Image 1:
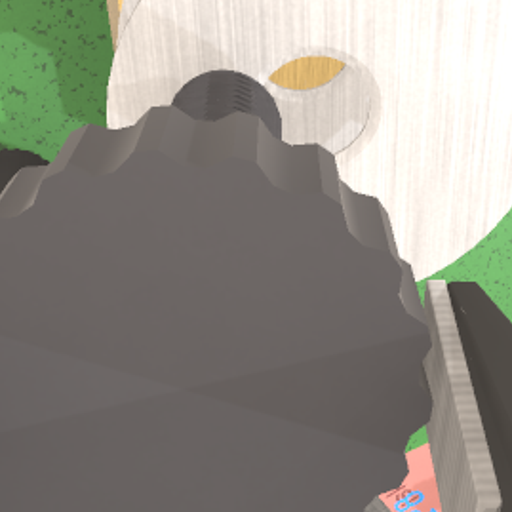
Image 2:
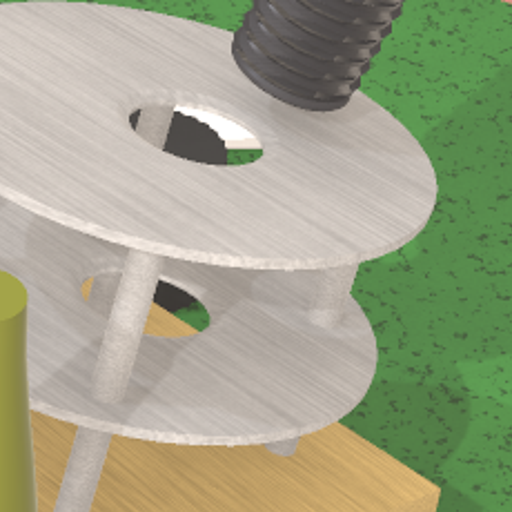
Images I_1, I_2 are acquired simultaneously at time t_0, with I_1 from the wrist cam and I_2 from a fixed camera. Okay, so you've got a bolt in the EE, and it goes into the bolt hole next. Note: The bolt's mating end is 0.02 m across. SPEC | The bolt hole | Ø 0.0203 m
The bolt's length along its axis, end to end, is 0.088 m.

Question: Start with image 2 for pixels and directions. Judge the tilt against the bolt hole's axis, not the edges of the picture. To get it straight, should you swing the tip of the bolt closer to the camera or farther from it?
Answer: closer

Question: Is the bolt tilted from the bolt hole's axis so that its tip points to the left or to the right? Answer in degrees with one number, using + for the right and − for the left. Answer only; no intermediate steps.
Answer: -11

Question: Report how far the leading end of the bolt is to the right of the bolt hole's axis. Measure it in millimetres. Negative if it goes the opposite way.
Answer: 10.3

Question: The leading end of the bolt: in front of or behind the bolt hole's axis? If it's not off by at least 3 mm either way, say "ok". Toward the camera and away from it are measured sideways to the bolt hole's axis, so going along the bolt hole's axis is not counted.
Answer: Behind

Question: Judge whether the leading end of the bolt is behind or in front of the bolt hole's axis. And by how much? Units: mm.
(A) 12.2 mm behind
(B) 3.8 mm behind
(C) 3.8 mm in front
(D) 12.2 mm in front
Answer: A
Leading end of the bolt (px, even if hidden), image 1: (224, 125)
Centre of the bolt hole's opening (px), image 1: (313, 111)
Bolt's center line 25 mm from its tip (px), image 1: (216, 173)
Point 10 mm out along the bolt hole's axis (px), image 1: (318, 138)
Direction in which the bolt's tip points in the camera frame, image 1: [-0.01, -0.47, 0.88]
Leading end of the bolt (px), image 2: (288, 74)
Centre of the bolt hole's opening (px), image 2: (198, 127)
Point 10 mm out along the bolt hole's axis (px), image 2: (216, 64)
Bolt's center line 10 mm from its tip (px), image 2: (320, 17)
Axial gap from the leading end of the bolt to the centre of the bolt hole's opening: 6.6 mm
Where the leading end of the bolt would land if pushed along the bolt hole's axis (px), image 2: (276, 114)
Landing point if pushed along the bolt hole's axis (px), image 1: (223, 107)
